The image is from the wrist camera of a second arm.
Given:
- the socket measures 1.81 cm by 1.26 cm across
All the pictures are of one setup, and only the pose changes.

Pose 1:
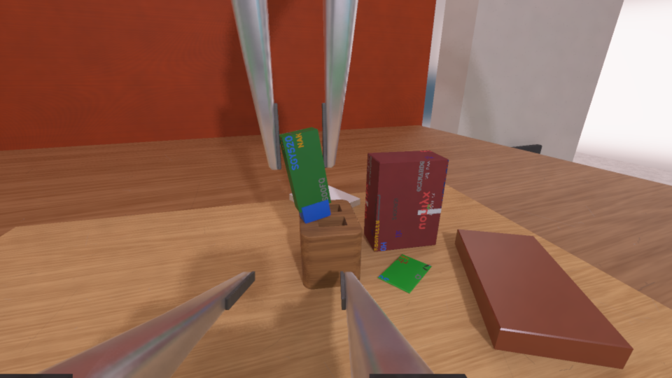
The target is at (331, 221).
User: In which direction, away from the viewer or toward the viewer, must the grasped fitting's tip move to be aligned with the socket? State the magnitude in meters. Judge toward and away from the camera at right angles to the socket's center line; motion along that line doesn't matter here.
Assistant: 0.005 m toward
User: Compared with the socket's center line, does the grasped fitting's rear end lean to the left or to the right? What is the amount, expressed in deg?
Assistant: 9° left
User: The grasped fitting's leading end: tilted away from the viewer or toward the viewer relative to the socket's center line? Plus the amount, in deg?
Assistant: 1° away
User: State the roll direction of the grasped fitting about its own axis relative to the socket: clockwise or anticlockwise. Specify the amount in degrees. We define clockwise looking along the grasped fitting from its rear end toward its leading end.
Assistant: 14° anticlockwise
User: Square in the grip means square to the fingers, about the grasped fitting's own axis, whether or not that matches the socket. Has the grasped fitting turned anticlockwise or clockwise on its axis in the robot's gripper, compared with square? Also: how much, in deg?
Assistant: 13° anticlockwise

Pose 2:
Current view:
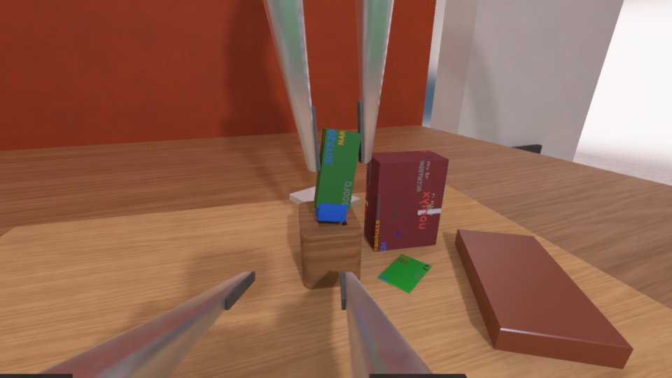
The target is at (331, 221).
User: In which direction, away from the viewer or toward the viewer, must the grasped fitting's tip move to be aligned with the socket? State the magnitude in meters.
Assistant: 0.001 m toward
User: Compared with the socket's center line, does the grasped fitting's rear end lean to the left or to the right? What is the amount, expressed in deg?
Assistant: 8° right
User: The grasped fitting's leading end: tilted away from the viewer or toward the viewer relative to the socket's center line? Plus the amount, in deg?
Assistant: 7° toward
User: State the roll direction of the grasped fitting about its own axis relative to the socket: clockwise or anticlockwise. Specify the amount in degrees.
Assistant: 4° anticlockwise
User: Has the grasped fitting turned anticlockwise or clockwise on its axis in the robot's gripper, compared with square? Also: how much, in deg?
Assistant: 4° clockwise
